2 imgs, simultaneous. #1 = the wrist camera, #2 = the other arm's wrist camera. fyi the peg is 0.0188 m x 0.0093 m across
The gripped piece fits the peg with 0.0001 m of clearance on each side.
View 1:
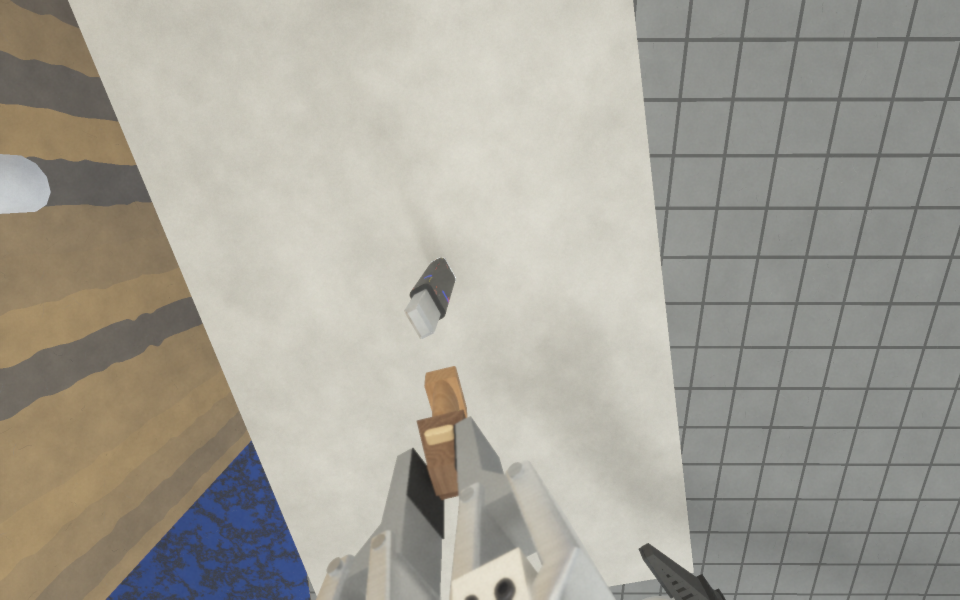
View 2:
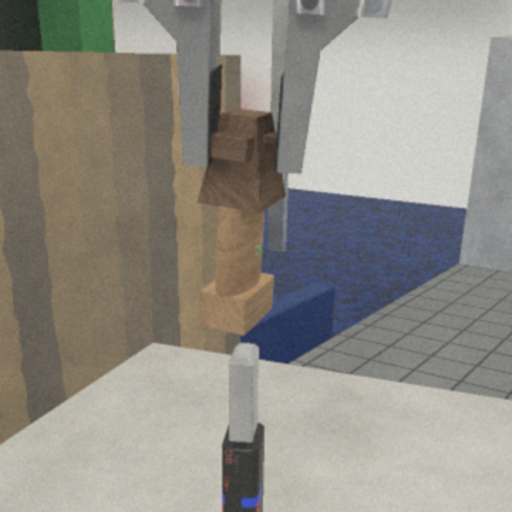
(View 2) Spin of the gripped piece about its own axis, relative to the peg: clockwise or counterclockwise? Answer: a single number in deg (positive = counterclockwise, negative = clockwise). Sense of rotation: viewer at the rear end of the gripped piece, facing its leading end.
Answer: -15
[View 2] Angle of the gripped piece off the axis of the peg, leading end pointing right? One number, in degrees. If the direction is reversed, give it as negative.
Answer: -3
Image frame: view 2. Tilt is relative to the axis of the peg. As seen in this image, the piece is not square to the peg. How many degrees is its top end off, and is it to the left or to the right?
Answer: 3 degrees, to the right
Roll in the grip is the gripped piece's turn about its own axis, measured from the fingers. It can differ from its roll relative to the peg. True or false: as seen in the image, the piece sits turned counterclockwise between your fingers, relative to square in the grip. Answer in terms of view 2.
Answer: False
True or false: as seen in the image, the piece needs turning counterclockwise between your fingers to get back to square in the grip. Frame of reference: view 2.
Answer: True
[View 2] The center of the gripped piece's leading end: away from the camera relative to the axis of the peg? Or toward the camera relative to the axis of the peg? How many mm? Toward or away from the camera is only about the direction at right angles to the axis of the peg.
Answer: toward, 31.7 mm
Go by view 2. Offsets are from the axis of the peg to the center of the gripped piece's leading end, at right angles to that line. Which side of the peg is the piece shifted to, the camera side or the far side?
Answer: The camera side, 31.7 mm.
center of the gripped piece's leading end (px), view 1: (446, 390)
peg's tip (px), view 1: (418, 322)
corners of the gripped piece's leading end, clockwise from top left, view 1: (424, 372), (455, 365), (467, 408), (437, 415)
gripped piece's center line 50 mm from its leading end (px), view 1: (446, 458)
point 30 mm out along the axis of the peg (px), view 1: (409, 343)
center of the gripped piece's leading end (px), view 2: (236, 316)
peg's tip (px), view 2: (244, 350)
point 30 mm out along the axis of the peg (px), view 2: (244, 272)
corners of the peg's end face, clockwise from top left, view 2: (238, 342), (255, 343), (250, 359), (232, 358)
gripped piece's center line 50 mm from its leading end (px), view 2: (245, 154)
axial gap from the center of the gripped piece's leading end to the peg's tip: 23.9 mm
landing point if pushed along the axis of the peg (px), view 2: (236, 385)
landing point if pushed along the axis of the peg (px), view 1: (450, 370)
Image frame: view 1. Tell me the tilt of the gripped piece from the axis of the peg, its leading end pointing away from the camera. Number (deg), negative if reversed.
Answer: -1
